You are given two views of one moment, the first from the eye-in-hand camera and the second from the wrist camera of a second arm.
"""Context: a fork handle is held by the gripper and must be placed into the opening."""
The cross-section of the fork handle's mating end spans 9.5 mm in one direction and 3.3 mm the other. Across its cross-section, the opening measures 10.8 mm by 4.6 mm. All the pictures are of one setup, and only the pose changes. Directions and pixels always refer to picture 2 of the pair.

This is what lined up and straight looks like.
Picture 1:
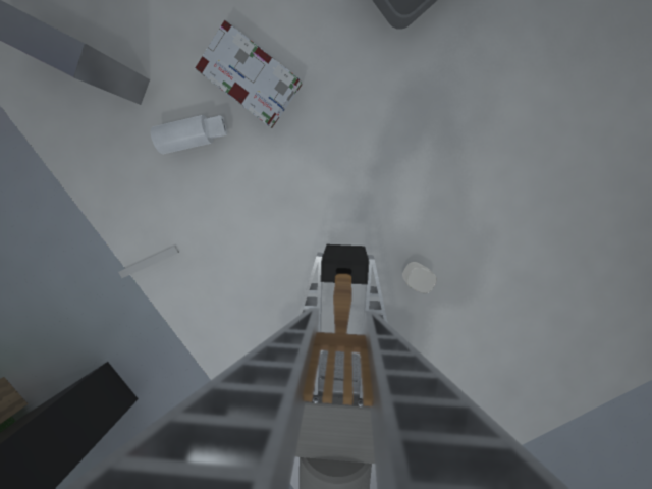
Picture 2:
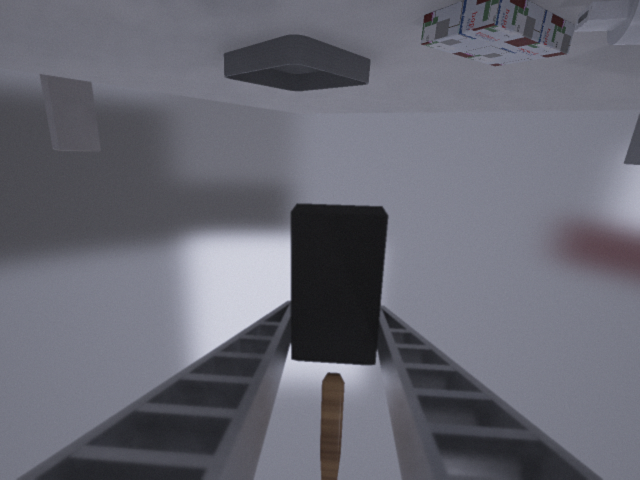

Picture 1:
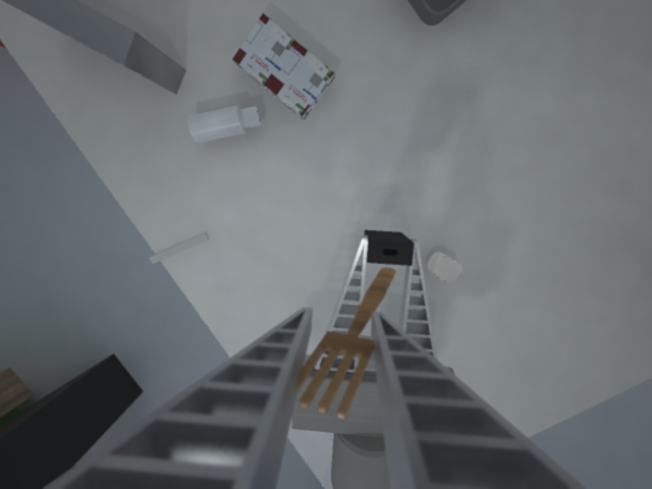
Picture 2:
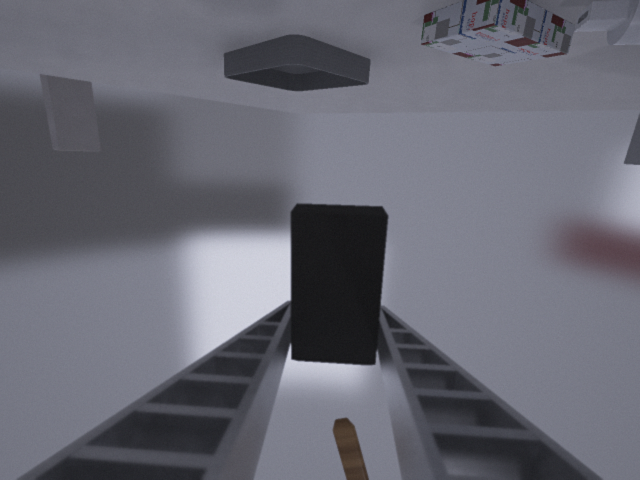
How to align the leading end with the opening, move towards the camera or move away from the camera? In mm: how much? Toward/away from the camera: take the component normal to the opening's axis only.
Away, 5.0 mm

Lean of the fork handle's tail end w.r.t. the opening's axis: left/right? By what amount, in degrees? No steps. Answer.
Right, 16°
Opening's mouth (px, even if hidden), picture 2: [334, 352]
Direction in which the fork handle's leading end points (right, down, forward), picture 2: [-0.25, -0.95, -0.18]
